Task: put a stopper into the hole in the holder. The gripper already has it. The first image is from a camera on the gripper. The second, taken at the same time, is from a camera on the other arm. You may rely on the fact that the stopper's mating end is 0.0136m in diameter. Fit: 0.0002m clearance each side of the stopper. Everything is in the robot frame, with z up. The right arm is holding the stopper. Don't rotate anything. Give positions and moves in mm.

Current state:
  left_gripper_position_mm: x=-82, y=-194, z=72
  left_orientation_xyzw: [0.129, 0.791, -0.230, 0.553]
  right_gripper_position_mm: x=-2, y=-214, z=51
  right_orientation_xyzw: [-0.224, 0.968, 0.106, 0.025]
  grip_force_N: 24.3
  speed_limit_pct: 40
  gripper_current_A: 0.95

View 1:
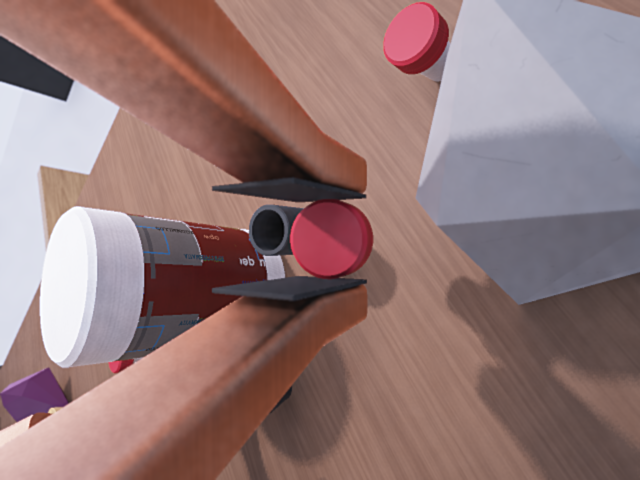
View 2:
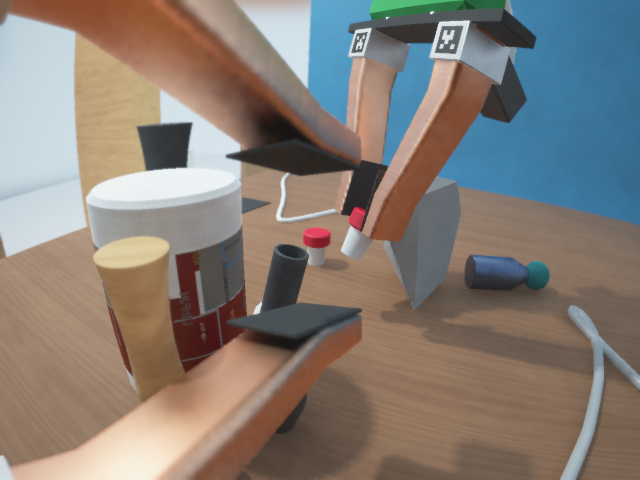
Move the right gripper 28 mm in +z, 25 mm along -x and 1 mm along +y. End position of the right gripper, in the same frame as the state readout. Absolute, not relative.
x=-27, y=-213, z=79
